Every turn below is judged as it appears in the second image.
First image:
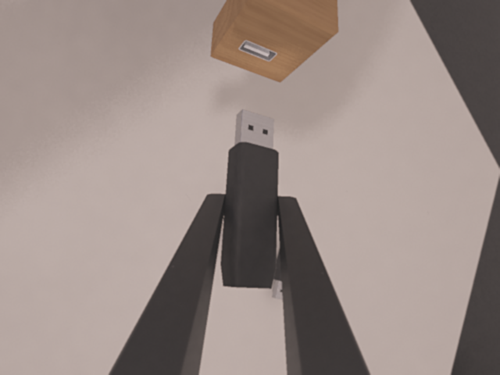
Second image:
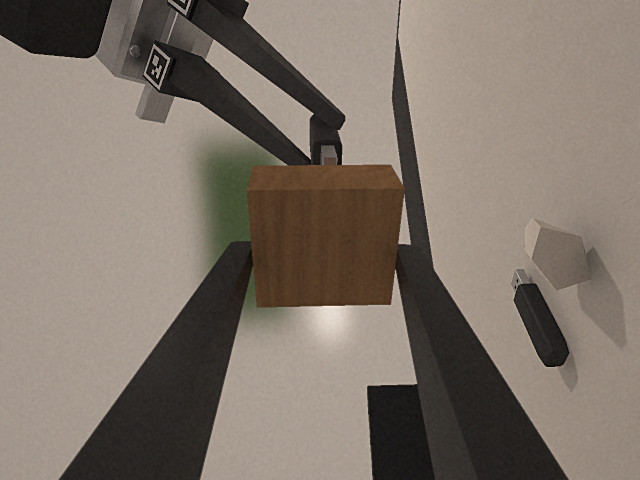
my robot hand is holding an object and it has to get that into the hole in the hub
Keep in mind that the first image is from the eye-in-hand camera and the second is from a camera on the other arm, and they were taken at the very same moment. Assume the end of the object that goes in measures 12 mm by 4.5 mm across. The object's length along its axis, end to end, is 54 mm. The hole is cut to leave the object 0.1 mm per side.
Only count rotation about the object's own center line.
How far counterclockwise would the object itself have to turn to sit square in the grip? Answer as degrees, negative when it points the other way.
-29
